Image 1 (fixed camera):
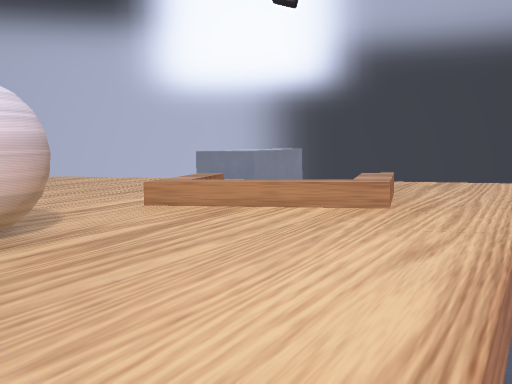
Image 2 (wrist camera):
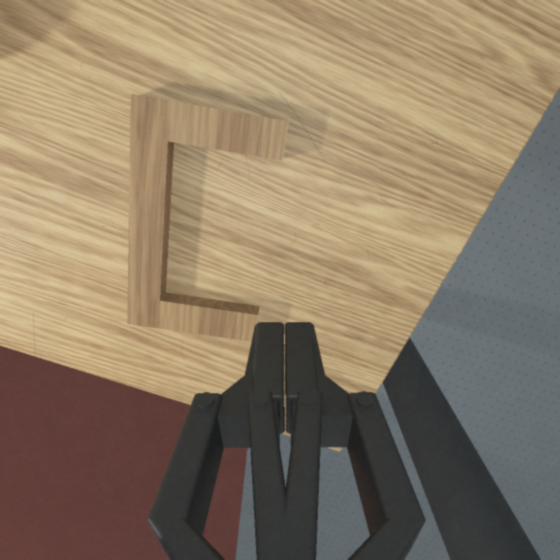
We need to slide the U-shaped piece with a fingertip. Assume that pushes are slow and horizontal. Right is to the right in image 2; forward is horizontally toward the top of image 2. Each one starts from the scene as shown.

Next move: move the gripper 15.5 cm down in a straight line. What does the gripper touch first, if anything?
The table

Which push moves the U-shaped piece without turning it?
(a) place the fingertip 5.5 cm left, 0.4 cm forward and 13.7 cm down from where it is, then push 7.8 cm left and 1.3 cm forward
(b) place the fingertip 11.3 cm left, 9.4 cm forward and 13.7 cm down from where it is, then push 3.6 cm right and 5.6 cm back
(a)

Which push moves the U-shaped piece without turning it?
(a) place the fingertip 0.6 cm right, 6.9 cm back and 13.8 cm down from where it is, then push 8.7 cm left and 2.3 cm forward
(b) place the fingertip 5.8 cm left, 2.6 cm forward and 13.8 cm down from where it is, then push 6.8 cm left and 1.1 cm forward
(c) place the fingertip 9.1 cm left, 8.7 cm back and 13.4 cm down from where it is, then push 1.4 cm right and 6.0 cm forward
(c)

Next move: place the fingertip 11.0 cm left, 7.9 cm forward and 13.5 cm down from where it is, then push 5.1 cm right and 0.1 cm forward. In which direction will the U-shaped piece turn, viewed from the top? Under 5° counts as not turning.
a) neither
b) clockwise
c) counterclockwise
b
